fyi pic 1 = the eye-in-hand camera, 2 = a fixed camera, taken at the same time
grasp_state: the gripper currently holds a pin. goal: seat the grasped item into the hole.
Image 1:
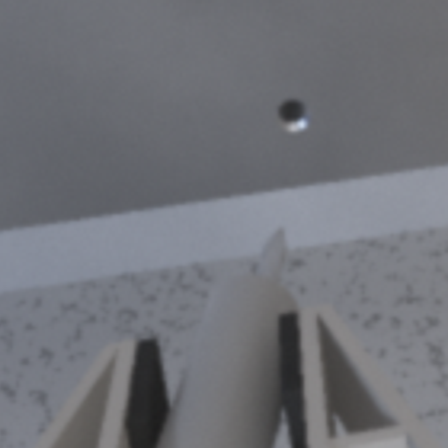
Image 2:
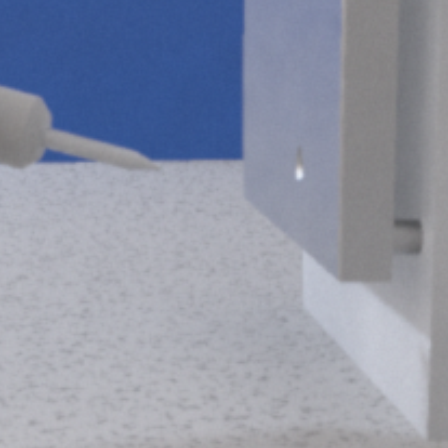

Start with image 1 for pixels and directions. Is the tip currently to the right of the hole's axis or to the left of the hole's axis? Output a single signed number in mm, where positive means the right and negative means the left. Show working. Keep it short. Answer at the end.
Tip at (281, 229), hole at (292, 115)
Gap along the axis ≈ 21.1 mm
Pushed straight in, it lands at (269, 125)
Its miss has a component of 24.0 px to the left
Scale that way ≈ 6.8 px/mm
Offset = 24.0 / 6.8 = 3.5 mm
Final answer: -3.5

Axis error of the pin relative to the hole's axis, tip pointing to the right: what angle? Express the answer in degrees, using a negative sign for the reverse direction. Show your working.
Tip at (281, 229)
30 mm back along its center line: (239, 369)
If it were straight, that would be at (303, 421)
The difference has a component of 56.5 px to the left
At about 8.87 px/mm, that's 56.5 / 8.87 = 6.4 mm
Its rear end leans asin(6.4 / 30) = 12° that way, so its tip points to the right
Final answer: 12

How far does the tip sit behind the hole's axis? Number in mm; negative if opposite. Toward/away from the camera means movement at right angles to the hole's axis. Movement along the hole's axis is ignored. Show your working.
Image 1: tip at (281, 229), hole at (292, 115)
Image 2: tip at (161, 168), hole at (299, 164)
Let g be the gap along the axis, d the offset away from image 1's camera, and s the offset to the right in image 1
s ≈ -3.5 mm
In image 1 it looks 14.0 mm out along the axis: 0.62 g + 0.78 d + 0.01 s = 14.0
In image 2 it looks 21.4 mm out along the axis: 0.98 g + 0.02 d - 0.18 s = 21.4
Solving: g = 21.2 mm, d = 1.2 mm
Final answer: 1.2

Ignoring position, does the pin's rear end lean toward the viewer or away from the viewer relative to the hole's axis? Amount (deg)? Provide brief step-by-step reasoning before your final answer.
Tip at (281, 229)
30 mm back along its center line: (239, 369)
If it were straight, that would be at (303, 421)
The difference has a component of 48.5 px toward the viewer
At about 6.82 px/mm, that's 48.5 / 6.82 = 7.1 mm
Its rear end leans asin(7.1 / 30) = 14° that way, so its tip points away from the viewer
Final answer: Toward, 14°
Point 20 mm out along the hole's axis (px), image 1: (305, 212)
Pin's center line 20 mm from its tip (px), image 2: (34, 134)
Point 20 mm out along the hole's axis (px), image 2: (170, 163)
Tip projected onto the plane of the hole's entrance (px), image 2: (295, 169)
